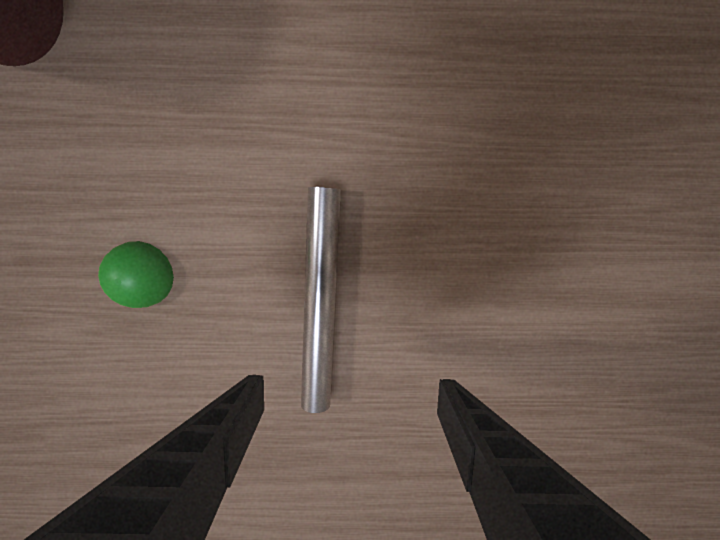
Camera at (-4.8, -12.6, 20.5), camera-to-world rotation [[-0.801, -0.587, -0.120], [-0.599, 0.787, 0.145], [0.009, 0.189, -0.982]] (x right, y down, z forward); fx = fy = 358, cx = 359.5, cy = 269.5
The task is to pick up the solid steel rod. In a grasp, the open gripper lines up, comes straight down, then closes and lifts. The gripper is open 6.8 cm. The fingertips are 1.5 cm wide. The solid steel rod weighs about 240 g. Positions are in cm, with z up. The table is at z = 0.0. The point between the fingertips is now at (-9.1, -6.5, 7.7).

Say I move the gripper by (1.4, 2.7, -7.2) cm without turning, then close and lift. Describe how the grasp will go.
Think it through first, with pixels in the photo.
Open fingertips: (250, 349) and (364, 352)
Their height above the table: 0.5 cm
Way in: clear.
The fingers overlap it by 1.2 cm from their tips.
Width at the pads: 1.8 cm
Once gripped, the pads press on it head-on.
Weight: about 240 g
Center of mass: (319, 302), 3.1 cm horizontally from the middle of where it's gripped
The pads can hold that.
Answer: It's held firmly, and lifts cleanly.

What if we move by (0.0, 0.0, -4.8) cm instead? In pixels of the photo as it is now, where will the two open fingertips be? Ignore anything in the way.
(287, 344) and (417, 347)

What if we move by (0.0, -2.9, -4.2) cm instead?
(318, 305) and (455, 308)
